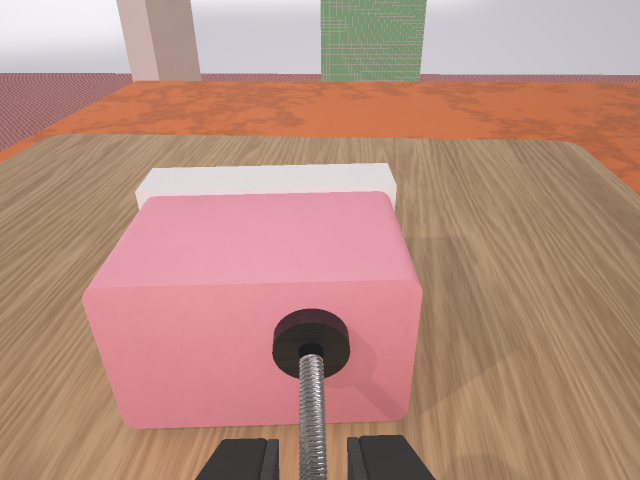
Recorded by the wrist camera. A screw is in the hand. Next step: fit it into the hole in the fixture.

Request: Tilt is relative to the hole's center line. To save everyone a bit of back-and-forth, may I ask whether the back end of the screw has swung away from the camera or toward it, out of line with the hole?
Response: Away

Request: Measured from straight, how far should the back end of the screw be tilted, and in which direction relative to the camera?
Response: 11.1°, toward the camera
